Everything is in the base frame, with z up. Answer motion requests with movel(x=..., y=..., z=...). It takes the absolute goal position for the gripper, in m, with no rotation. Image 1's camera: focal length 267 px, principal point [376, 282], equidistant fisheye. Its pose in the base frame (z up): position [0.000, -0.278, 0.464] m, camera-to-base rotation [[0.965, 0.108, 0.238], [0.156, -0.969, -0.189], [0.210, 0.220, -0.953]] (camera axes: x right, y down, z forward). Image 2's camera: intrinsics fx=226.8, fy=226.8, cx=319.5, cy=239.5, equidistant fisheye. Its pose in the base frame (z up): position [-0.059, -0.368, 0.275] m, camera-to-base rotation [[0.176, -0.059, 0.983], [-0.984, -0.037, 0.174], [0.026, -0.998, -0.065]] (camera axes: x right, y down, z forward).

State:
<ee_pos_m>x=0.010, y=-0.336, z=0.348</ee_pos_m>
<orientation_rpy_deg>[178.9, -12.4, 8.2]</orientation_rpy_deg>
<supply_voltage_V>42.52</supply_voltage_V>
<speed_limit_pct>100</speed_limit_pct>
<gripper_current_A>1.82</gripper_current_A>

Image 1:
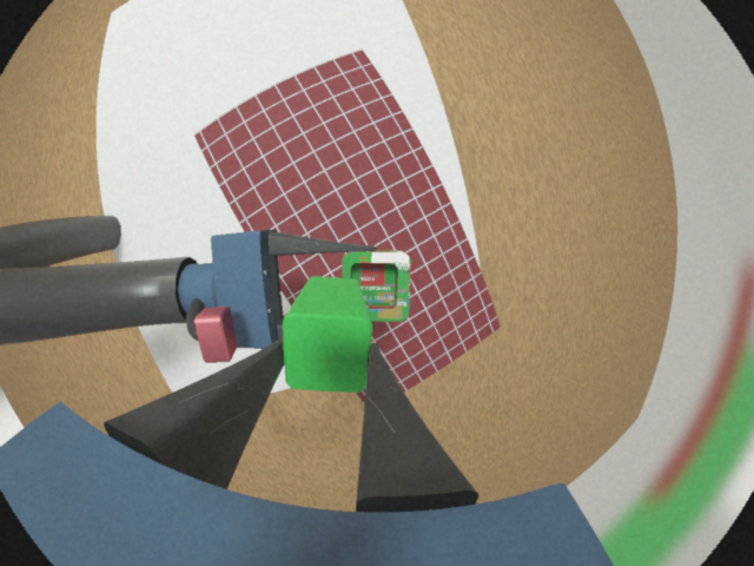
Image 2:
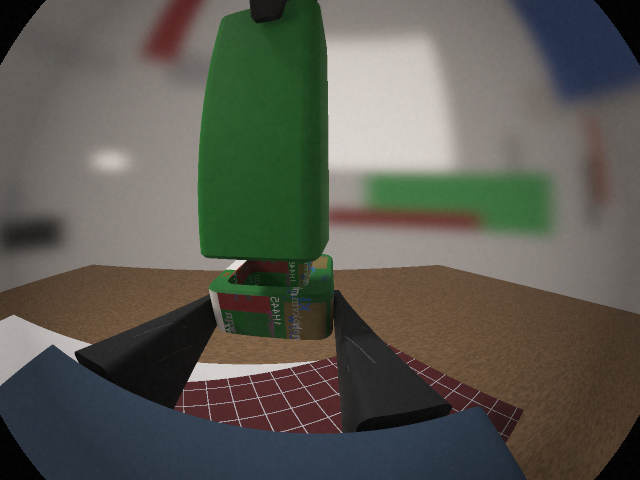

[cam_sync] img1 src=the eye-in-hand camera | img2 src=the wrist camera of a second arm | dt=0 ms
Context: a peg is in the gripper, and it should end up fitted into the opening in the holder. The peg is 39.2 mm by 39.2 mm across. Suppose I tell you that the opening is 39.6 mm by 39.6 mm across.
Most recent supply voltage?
42.52 V
